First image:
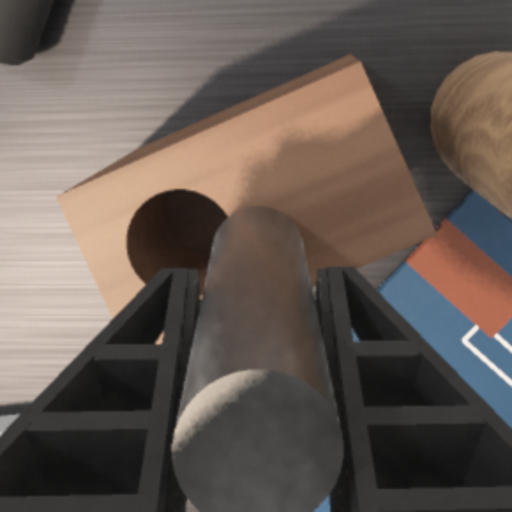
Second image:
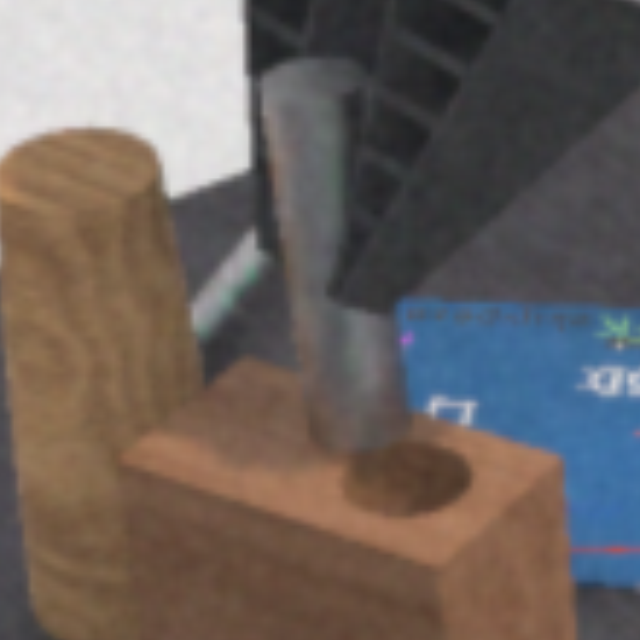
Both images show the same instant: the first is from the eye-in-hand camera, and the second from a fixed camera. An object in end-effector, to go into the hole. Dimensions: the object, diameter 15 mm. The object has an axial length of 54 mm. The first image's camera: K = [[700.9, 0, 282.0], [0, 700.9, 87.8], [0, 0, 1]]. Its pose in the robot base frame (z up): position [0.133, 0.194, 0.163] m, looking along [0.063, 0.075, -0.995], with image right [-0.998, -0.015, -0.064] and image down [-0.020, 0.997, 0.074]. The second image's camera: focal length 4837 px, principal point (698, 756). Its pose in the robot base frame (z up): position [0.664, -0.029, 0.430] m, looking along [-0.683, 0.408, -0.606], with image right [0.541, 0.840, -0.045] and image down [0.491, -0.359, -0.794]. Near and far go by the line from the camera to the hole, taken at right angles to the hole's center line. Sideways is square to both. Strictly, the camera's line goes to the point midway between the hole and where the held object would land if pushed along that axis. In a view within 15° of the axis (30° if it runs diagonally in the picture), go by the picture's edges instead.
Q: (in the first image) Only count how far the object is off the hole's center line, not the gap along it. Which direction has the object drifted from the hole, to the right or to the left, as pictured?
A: It has drifted to the right.
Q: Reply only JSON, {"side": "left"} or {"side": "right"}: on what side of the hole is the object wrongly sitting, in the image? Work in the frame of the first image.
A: {"side": "right"}
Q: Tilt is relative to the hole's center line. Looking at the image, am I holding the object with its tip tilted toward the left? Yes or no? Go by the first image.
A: Yes
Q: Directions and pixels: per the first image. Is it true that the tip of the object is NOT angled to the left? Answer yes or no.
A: no
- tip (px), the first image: (258, 250)
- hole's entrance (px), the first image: (180, 244)
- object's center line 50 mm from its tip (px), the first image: (258, 424)
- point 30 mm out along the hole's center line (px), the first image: (130, 314)
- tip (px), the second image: (360, 427)
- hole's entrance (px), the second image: (407, 479)
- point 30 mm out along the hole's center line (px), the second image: (389, 298)
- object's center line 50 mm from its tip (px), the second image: (317, 106)
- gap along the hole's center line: 1.8 mm
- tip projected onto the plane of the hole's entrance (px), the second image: (361, 437)
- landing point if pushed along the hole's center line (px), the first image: (259, 247)
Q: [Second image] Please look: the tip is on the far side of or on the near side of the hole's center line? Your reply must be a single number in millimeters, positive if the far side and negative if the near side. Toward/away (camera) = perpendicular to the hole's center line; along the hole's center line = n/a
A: 11.8
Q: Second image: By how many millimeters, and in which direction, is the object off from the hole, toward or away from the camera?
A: 11.8 mm away from the camera
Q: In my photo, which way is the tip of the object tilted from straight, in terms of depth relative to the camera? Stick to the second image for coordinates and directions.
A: Toward the camera
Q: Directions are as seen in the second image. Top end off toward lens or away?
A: away
